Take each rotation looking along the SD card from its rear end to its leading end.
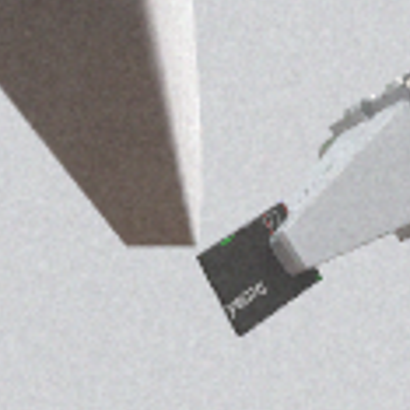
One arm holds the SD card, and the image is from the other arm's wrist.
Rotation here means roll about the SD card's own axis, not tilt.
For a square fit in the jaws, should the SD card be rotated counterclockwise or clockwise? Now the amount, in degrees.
clockwise, 7.3°
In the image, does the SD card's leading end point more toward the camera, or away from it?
toward
